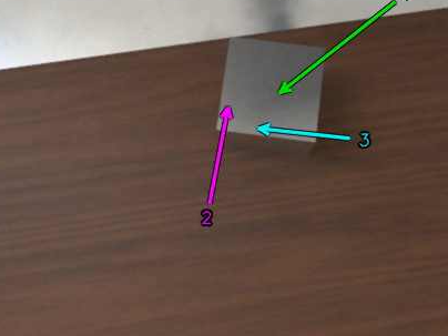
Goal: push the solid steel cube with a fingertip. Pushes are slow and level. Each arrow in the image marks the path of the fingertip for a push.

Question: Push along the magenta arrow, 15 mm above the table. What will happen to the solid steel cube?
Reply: It slides, and turns clockwise by about 30° (seen from above).
